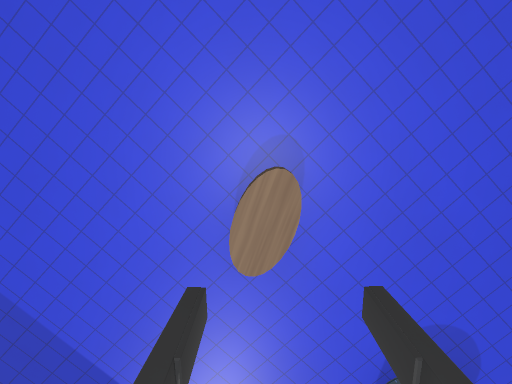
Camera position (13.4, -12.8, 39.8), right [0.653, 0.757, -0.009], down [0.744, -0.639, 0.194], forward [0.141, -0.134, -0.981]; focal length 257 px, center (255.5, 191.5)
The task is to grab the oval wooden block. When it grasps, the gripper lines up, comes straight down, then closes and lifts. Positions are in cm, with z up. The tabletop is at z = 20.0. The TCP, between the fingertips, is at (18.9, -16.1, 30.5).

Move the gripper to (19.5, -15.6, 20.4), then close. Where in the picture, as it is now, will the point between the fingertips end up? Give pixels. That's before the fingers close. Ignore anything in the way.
(281, 225)

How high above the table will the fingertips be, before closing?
0.4 cm

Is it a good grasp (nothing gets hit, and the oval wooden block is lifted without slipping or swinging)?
No.
